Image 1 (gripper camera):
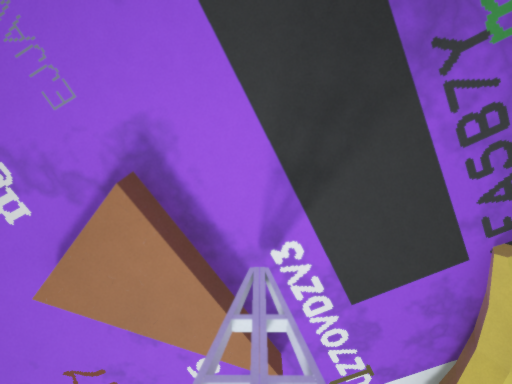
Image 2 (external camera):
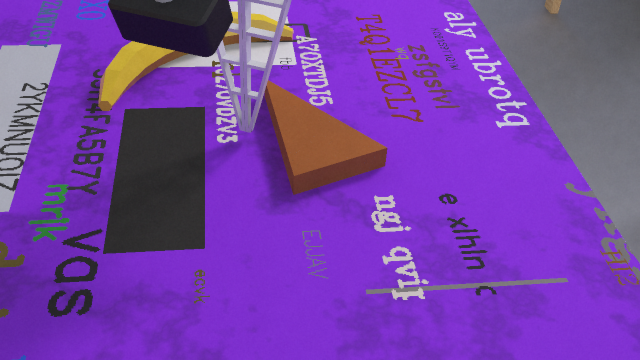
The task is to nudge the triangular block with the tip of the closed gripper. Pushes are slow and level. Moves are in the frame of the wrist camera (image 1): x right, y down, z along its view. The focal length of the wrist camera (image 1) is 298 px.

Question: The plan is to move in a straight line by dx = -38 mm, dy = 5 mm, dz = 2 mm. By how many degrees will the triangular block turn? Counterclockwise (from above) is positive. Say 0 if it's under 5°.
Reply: 0

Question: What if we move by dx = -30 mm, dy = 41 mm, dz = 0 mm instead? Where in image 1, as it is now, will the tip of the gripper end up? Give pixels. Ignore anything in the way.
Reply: (185, 370)
